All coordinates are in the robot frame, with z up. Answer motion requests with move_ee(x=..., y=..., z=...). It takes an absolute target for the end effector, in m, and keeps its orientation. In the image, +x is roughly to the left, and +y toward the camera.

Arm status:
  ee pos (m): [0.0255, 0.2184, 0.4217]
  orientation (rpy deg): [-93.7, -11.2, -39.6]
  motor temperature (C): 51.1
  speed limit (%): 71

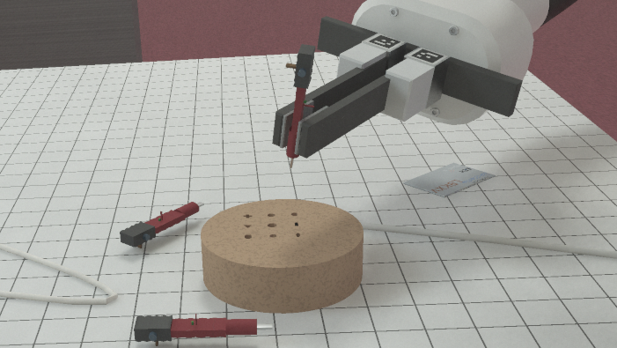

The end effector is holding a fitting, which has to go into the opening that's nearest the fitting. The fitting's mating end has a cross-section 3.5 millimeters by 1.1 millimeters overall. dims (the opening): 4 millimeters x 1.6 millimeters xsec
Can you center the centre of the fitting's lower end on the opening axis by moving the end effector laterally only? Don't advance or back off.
move_ee(x=0.0234, y=0.2185, z=0.4217)
